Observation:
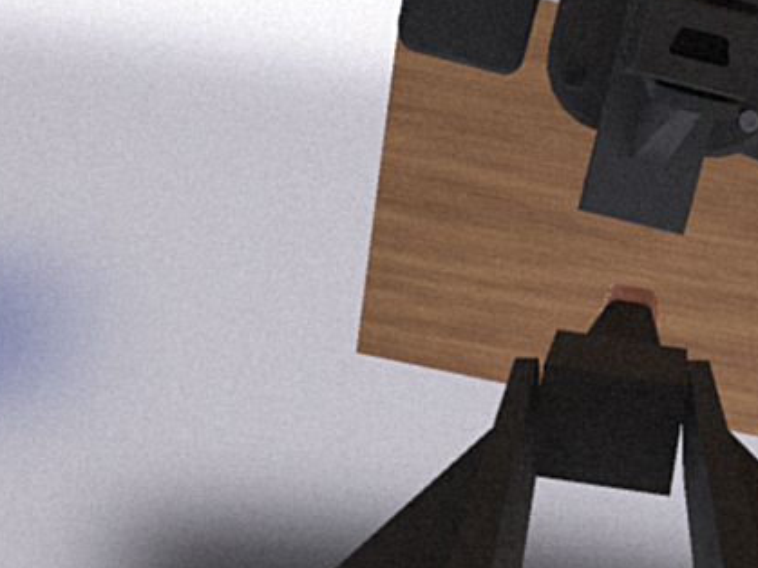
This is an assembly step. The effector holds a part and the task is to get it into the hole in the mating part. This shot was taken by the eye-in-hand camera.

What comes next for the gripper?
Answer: Tilt the part's back end 3° right, pivoting on its leading end. Roll it 6° clockwise, as seen from its back end. Shift the part 9 mm right and 33 mm up in the image. Then guide it straight in.
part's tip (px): [631, 297]
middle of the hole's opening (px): [701, 46]
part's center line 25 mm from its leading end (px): [622, 348]
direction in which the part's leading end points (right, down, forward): [0.02, -0.17, 0.99]
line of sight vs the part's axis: 14°
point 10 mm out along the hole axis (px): [706, 51]
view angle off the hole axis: 5°
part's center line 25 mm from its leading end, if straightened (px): [633, 352]
